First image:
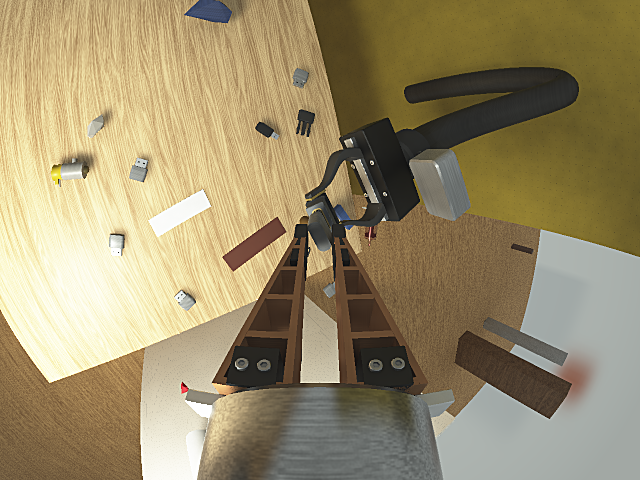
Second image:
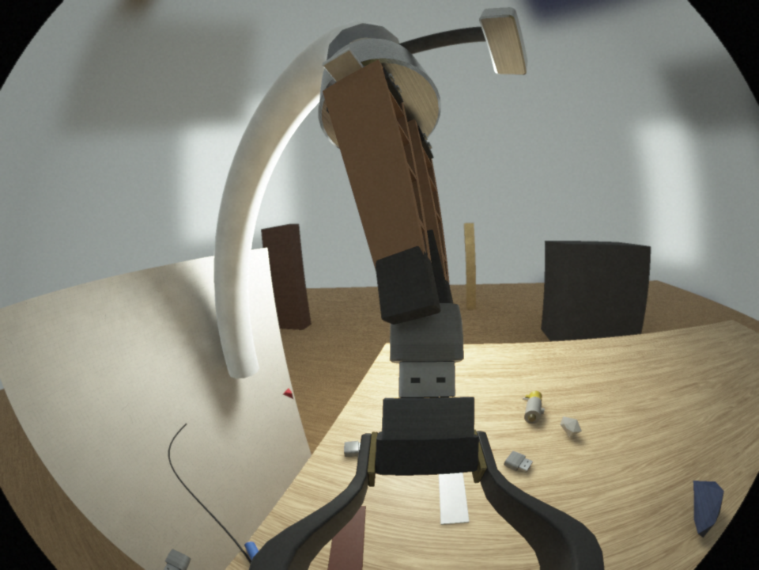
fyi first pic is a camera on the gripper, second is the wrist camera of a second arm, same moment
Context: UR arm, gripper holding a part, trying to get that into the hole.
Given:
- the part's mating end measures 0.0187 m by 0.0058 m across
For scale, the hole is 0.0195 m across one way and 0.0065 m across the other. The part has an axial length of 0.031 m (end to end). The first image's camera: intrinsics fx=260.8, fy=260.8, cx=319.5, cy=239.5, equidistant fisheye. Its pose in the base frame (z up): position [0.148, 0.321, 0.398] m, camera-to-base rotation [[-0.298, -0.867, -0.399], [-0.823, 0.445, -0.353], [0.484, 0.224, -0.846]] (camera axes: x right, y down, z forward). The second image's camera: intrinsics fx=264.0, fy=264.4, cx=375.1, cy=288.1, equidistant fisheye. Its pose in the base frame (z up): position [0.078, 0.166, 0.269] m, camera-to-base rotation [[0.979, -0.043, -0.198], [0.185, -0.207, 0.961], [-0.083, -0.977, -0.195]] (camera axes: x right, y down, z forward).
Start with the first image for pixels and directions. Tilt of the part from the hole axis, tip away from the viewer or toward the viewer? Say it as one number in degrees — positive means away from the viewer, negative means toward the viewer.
0
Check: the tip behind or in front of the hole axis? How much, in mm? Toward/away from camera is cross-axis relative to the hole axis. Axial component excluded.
in front, 0.1 mm
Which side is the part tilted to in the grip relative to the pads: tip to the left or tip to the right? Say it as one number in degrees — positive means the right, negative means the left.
3
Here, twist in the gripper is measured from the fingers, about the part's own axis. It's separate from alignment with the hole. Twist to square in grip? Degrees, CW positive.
+26°
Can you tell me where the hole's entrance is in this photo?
(321, 220)
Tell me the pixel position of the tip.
(321, 220)
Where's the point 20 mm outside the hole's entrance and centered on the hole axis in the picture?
(320, 230)
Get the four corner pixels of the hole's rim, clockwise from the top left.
(312, 211), (320, 208), (330, 229), (323, 232)
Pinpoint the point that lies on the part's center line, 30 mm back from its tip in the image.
(319, 236)
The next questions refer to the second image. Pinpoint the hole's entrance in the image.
(426, 397)
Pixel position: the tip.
(426, 397)
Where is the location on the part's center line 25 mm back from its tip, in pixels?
(426, 324)
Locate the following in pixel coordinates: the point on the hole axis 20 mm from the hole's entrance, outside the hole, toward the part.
(426, 339)
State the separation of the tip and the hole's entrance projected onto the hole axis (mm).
0.2 mm
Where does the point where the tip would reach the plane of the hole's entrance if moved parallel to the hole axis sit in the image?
(426, 397)
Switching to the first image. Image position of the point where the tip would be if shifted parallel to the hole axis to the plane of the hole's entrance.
(321, 220)
